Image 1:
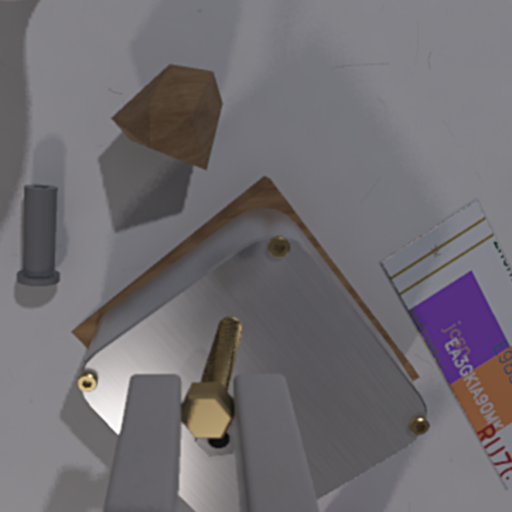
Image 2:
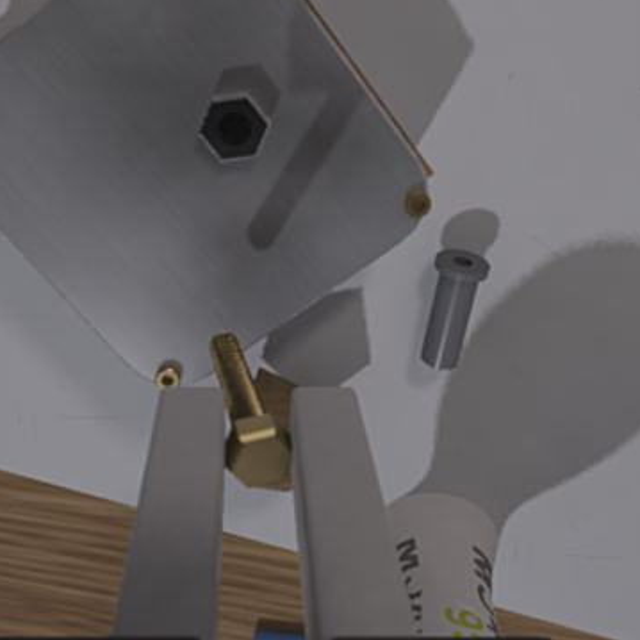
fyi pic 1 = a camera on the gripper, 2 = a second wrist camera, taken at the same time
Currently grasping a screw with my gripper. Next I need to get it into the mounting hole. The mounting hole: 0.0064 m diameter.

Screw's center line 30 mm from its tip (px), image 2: [254, 438]
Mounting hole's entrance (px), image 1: [218, 439]

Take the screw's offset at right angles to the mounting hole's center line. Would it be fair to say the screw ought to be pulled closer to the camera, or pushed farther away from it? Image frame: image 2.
pulled

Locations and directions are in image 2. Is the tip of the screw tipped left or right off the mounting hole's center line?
Left
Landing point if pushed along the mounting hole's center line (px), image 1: [228, 309]
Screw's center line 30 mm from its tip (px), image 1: [210, 400]
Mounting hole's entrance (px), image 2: [234, 129]
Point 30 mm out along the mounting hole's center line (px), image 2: [231, 173]
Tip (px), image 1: [230, 327]
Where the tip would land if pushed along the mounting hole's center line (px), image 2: [225, 321]

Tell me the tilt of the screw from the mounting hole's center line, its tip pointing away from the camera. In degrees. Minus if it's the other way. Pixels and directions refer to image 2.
1
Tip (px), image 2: [223, 344]
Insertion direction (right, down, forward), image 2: [0.00, -0.33, 0.94]
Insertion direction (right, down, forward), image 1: [0.00, -0.33, 0.94]

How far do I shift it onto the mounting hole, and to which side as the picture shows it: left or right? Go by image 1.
5.3 mm to the left

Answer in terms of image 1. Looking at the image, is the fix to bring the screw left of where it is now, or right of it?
The fix is to bring it left.
